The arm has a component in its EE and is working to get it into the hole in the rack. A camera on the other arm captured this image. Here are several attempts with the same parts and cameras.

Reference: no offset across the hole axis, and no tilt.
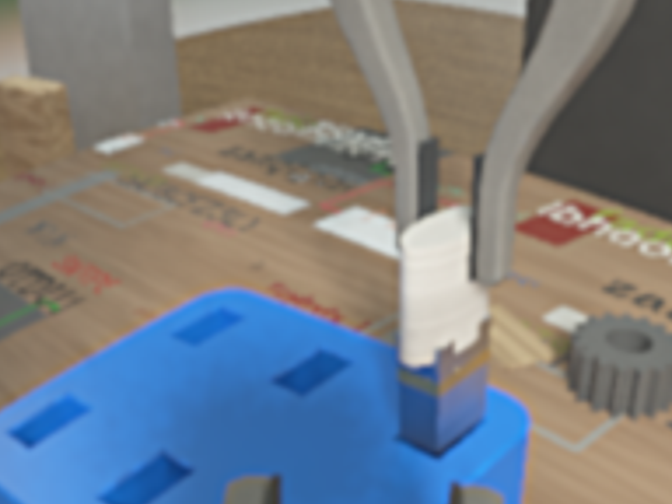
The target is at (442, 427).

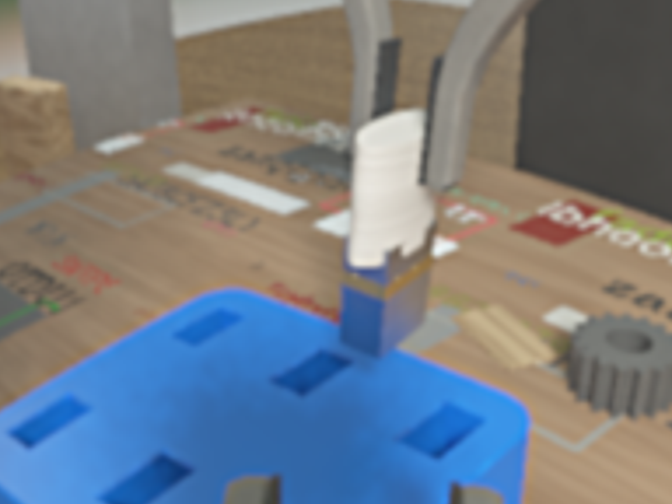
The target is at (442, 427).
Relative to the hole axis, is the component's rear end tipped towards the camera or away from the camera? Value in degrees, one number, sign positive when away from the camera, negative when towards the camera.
-4

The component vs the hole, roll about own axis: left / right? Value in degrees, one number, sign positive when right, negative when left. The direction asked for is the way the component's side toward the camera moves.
6

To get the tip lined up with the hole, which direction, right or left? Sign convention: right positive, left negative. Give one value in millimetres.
12

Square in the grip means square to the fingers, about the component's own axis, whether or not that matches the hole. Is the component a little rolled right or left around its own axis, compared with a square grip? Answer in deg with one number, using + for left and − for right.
-7
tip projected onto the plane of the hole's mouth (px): (384, 402)

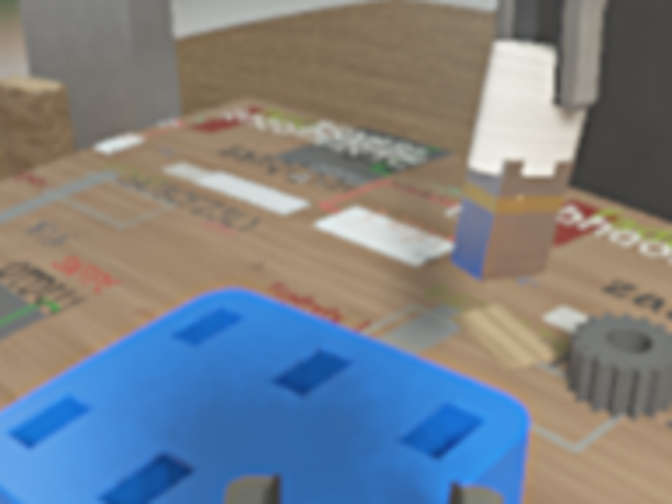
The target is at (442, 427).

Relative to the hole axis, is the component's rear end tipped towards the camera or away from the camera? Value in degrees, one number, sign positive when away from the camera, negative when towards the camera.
5

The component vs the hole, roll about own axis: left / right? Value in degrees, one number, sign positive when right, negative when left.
-18

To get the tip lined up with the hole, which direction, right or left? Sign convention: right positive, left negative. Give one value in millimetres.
-9

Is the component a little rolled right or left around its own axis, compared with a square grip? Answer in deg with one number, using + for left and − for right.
0
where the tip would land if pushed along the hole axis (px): (489, 393)

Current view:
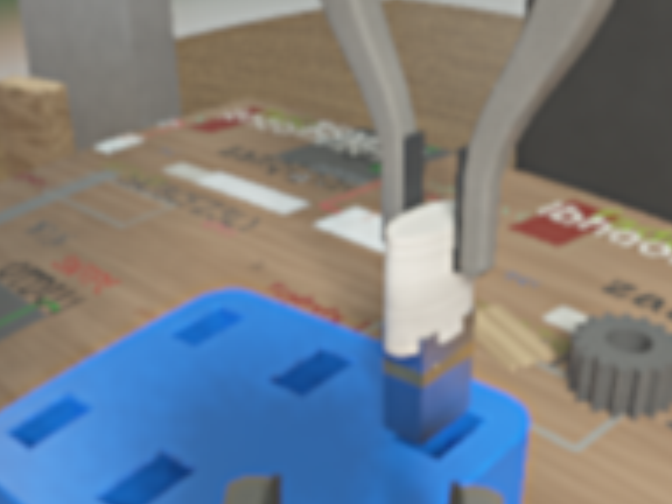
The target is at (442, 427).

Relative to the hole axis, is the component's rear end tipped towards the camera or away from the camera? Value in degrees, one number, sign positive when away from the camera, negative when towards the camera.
1

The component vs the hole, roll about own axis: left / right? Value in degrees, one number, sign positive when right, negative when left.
0

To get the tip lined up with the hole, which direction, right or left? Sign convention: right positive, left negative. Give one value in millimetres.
3

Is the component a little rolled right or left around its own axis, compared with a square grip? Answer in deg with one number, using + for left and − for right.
0
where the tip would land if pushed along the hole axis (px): (427, 421)

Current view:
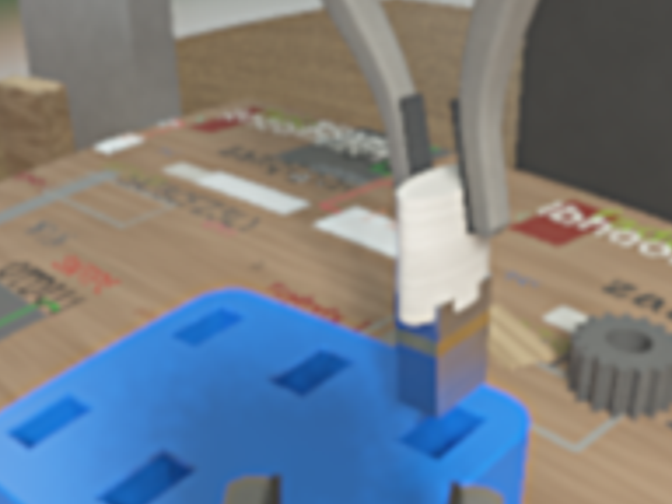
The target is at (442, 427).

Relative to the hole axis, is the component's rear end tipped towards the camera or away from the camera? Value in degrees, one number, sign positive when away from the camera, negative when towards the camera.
0

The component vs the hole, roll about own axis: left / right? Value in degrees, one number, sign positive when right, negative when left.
0

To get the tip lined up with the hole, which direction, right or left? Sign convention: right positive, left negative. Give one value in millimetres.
0

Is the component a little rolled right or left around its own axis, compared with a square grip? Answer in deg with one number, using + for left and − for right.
-11
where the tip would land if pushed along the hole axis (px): (441, 427)

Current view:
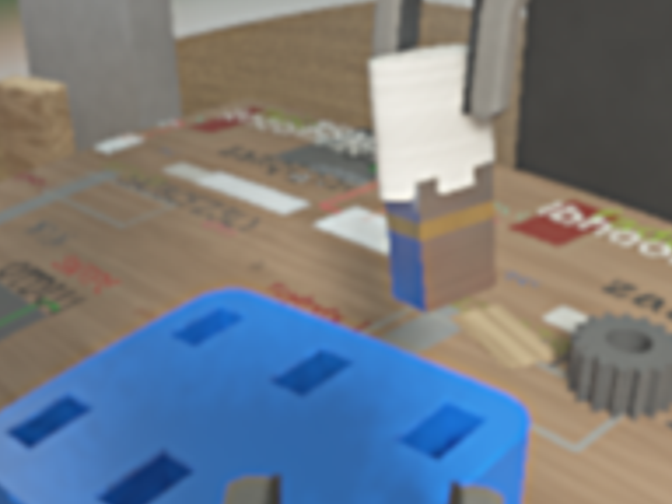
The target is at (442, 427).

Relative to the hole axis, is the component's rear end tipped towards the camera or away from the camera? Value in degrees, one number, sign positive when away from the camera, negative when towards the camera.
4

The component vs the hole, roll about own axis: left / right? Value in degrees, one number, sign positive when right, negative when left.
-14

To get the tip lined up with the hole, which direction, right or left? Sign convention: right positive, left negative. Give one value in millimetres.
0

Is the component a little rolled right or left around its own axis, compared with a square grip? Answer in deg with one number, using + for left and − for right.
18
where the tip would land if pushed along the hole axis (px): (441, 427)

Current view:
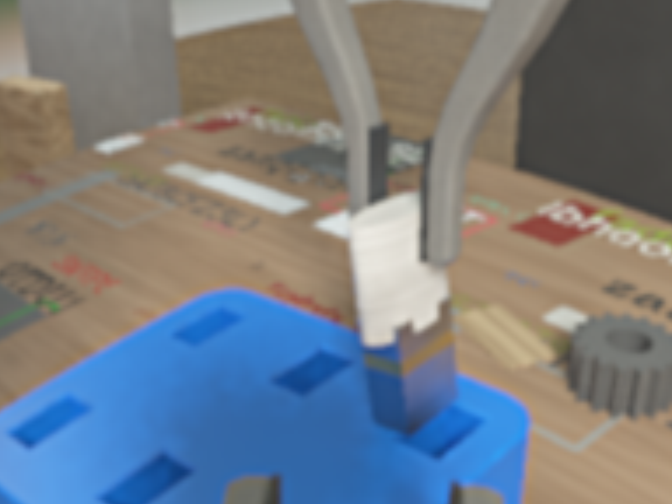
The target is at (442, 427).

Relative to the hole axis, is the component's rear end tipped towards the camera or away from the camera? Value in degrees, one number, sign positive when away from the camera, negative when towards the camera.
4

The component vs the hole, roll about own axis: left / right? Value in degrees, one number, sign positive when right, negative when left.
0

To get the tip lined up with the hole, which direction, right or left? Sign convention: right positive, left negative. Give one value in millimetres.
5

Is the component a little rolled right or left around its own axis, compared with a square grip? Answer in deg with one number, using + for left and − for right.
0
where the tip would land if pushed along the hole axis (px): (416, 414)

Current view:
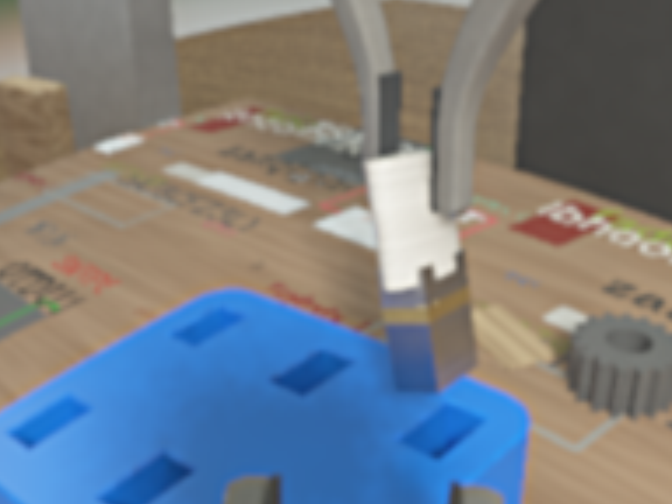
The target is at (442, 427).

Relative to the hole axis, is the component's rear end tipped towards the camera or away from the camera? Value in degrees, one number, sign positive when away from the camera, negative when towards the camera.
15

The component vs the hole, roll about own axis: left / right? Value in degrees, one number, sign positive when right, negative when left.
8

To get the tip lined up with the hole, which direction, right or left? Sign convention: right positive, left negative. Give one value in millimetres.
1

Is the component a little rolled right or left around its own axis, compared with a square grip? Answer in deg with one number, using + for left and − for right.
-17
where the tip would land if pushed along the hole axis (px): (437, 423)
